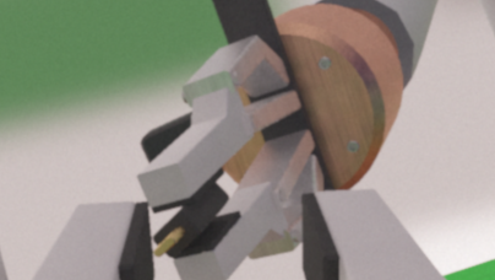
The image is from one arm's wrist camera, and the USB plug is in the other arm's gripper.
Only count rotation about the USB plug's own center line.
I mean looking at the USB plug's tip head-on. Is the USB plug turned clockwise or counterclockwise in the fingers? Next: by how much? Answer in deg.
25° counterclockwise
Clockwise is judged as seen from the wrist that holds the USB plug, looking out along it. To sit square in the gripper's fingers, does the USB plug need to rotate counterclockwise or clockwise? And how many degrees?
25° counterclockwise
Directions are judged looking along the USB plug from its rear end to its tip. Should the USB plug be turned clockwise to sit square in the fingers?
no
